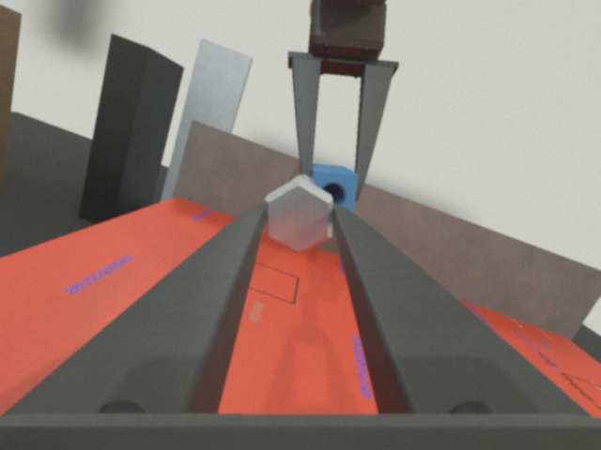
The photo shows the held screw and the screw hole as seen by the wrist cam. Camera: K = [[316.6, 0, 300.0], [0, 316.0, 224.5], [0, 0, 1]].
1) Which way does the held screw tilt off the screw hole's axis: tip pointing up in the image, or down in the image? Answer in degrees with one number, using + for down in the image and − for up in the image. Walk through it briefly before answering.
Tip at [302, 187]
50 mm back along its center line: [301, 198]
If it were straight, that would be at [303, 198]
The difference has a component of 0.1 px down in the image
At about 1.59 px/mm, that's 0.1 / 1.59 = 0.1 mm
Its back end leans asin(0.1 / 50) = 0° that way
Final answer: 0
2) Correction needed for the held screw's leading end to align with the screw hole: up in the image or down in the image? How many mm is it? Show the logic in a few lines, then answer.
Tip at [302, 187], screw hole at [332, 196]
Gap along the axis ≈ 25.1 mm
Pushed straight in, it lands at [302, 183]
Its miss has a component of 13.6 px up in the image
Scale that way ≈ 1.16 px/mm
Offset = 13.6 / 1.16 = 11.7 mm
Final answer: Down, 11.7 mm
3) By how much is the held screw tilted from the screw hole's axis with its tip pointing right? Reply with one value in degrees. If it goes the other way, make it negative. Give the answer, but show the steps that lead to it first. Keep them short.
Tip at [302, 187]
50 mm back along its center line: [301, 198]
If it were straight, that would be at [303, 198]
The difference has a component of 2.2 px left
At about 1.61 px/mm, that's 2.2 / 1.61 = 1.4 mm
Its back end leans asin(1.4 / 50) = 2° that way, so its tip points right
Final answer: 2
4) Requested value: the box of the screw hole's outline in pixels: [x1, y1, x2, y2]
[320, 184, 344, 208]
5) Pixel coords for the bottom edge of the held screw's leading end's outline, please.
[302, 198]
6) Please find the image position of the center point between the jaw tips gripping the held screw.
[298, 208]
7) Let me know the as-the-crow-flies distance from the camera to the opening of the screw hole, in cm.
27.4 cm
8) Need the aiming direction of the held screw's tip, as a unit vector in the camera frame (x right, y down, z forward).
[0.03, -0.26, 0.97]
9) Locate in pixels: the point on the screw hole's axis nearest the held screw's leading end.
[335, 202]
